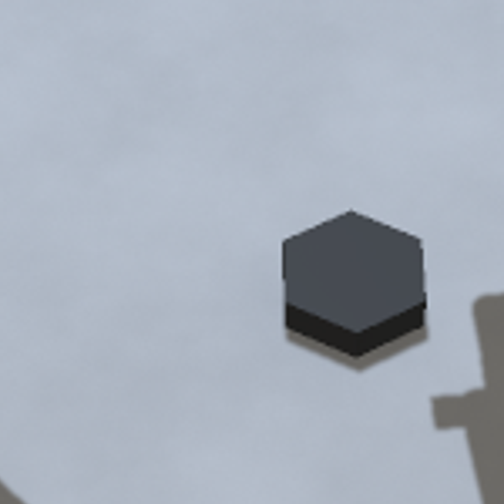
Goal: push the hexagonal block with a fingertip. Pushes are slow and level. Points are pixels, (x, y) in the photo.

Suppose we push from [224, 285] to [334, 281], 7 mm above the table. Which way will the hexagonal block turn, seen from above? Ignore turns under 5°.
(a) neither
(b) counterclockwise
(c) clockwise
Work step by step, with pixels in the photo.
In the photo, it goes mostly right.
The center of mass is at [353, 283].
The push's line passes through the center of mass.
Pushing right, through the center of mass, slides it with almost no turn.
Answer: a
